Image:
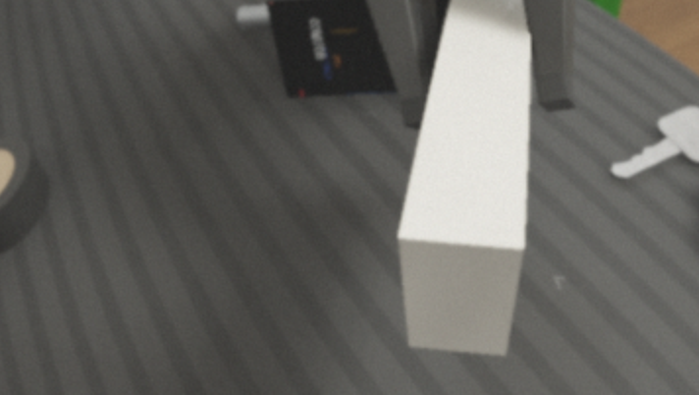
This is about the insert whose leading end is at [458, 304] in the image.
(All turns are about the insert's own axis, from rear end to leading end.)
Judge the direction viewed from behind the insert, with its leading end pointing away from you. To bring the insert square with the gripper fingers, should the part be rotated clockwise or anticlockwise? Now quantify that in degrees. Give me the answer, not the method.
clockwise, 18°
